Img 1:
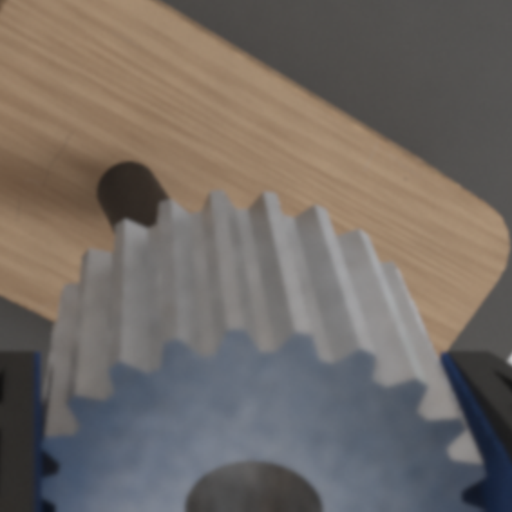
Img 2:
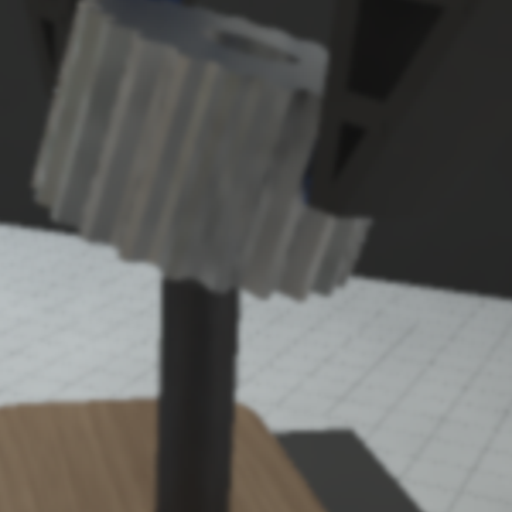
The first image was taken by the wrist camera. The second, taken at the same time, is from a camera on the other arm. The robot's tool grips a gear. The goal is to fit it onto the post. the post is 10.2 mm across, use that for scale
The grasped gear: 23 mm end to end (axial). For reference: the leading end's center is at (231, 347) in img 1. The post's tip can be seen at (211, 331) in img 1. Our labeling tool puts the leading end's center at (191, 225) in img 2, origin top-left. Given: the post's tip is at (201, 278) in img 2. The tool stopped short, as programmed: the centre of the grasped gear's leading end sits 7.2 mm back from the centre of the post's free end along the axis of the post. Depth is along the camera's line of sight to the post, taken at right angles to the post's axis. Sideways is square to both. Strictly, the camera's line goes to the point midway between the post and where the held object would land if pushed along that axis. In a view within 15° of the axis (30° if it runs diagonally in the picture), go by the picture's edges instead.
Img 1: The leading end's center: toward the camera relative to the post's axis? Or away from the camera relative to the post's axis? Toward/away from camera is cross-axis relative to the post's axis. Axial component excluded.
Toward
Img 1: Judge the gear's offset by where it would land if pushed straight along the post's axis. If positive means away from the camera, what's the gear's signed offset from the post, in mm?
-2 mm
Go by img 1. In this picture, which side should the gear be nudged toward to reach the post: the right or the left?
It should be nudged toward the left.
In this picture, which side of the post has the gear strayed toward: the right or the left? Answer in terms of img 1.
It has strayed toward the right.
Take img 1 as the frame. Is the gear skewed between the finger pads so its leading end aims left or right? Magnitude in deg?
Right, 6 deg
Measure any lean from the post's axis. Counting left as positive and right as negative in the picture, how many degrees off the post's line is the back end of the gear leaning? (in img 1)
16°
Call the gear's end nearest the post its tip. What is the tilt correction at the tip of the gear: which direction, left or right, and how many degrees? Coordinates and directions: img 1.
Left, 16°
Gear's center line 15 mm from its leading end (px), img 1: (244, 447)
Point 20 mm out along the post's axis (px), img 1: (274, 436)
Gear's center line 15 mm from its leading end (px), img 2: (228, 111)
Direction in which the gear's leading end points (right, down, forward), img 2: [-0.27, 0.88, 0.38]
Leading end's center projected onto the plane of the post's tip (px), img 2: (189, 281)
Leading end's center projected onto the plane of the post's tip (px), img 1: (211, 314)
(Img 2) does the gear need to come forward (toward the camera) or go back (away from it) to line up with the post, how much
back, 2 mm
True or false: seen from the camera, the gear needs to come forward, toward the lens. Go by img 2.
False
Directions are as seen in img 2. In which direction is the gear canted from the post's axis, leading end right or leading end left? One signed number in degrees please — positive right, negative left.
-15
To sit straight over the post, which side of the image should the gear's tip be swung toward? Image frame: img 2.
Right
